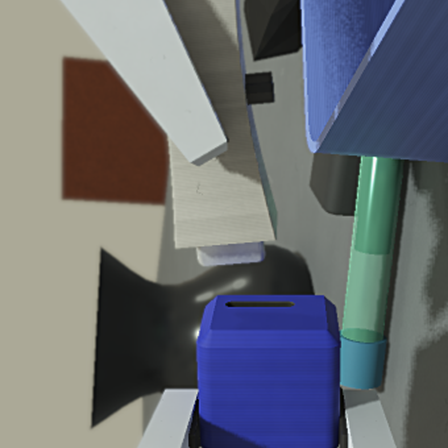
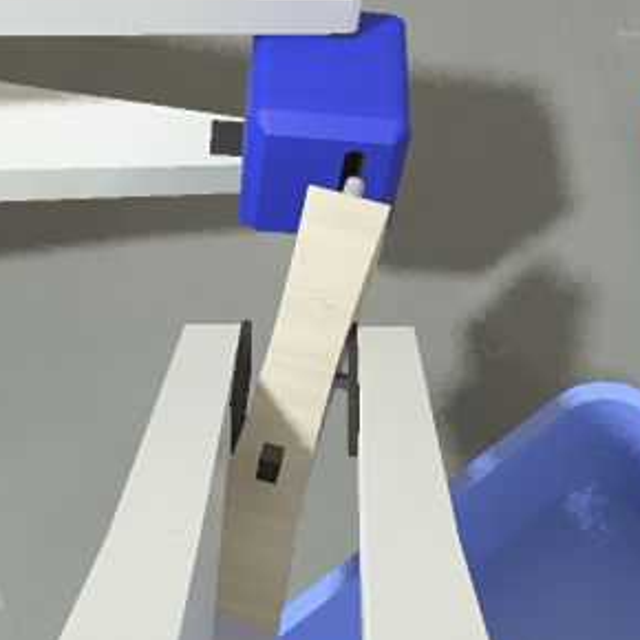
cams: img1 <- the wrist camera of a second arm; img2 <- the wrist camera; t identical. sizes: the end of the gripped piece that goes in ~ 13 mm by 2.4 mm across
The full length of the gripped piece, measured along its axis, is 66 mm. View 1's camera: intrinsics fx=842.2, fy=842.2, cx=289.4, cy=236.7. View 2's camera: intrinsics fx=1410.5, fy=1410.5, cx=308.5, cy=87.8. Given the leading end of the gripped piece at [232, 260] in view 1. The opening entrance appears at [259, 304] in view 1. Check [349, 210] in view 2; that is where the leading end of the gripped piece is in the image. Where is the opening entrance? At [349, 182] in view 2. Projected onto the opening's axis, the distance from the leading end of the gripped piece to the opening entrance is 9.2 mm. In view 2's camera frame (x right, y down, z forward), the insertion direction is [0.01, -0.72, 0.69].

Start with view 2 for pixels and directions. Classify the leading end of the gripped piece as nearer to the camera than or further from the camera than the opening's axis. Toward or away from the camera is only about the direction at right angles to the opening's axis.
Nearer
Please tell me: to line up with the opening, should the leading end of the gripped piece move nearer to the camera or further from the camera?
Further
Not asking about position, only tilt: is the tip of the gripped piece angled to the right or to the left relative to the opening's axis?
Right
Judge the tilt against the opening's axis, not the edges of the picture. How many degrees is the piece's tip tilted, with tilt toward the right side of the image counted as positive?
12°
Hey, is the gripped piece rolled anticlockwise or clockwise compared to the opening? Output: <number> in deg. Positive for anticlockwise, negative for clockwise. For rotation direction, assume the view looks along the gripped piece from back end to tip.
-1
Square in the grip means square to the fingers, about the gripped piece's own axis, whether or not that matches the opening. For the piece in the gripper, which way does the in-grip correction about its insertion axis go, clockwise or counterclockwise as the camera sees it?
counterclockwise
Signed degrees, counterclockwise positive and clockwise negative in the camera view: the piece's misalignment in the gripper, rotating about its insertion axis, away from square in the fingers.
-8°
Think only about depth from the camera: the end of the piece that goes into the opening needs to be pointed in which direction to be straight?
Toward the camera
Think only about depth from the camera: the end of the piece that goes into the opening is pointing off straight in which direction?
Away from the camera
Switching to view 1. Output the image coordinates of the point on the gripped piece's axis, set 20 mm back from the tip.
[217, 166]
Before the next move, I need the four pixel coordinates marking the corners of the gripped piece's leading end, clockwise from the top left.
[201, 260], [263, 255], [263, 261], [200, 266]
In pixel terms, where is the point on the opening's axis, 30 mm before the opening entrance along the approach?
[258, 153]
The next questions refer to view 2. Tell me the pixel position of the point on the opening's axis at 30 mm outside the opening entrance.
[351, 363]
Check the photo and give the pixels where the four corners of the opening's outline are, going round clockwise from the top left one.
[346, 151], [365, 153], [353, 211], [335, 210]
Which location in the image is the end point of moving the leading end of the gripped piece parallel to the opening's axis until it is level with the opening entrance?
[349, 158]
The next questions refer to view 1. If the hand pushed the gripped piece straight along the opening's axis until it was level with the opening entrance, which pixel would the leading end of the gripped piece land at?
[233, 305]
